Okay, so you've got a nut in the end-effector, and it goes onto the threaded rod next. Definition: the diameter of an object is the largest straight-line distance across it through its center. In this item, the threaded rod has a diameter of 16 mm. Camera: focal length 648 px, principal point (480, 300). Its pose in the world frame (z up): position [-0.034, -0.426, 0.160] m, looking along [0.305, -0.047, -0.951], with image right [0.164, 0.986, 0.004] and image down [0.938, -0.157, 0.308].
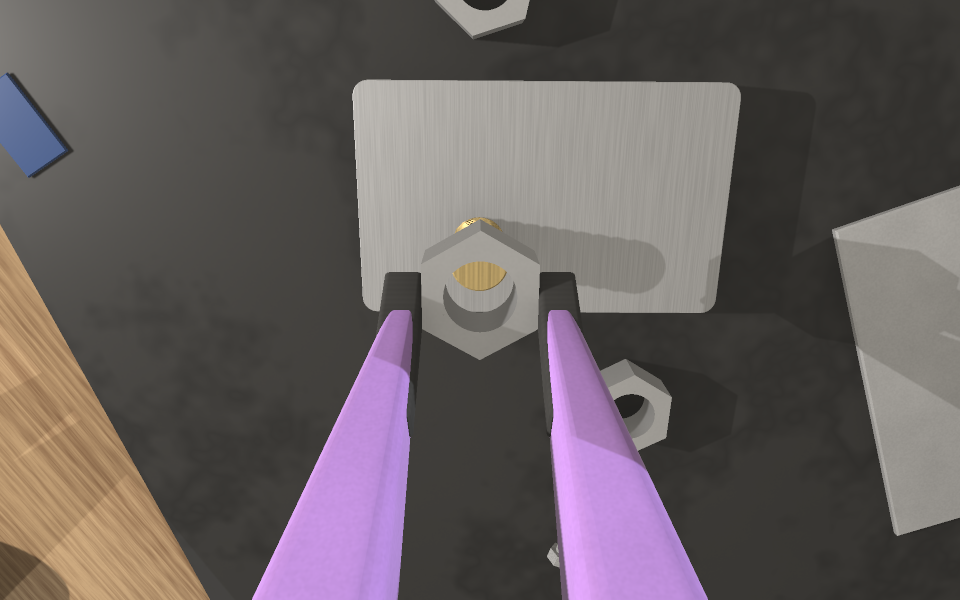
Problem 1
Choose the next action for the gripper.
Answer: It's lined up and straight, so push it straight on.
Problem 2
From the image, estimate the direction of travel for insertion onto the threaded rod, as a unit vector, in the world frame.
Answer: [0.00, 0.00, -1.00]
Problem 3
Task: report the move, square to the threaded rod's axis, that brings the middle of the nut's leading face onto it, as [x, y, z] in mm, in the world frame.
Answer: [0.0, 0.0, 0.0]
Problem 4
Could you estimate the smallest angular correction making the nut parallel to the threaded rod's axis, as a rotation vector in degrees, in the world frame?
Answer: [0, 0, 0]
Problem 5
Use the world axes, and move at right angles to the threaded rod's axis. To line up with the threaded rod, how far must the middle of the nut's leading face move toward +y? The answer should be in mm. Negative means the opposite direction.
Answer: 0.0
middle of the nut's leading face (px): (479, 280)
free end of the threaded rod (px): (479, 263)
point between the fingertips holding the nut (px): (480, 284)
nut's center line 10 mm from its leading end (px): (480, 292)
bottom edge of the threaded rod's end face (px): (479, 289)
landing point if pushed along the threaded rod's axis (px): (479, 263)
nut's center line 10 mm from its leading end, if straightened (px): (479, 292)
